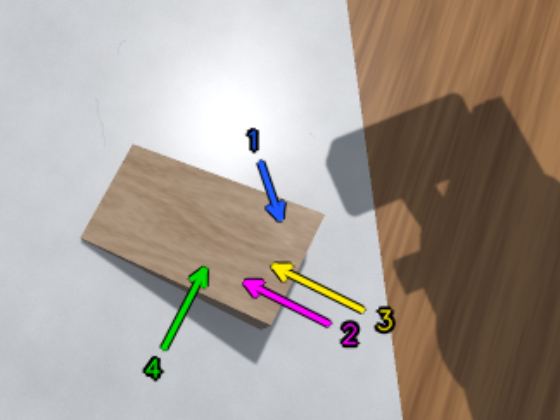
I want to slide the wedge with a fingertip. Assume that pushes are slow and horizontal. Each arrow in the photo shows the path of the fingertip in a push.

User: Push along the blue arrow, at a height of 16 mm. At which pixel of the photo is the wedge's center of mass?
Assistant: [220, 242]

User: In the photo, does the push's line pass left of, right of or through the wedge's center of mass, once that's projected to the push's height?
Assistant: Right of it

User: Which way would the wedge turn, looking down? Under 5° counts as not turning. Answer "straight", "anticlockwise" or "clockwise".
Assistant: clockwise
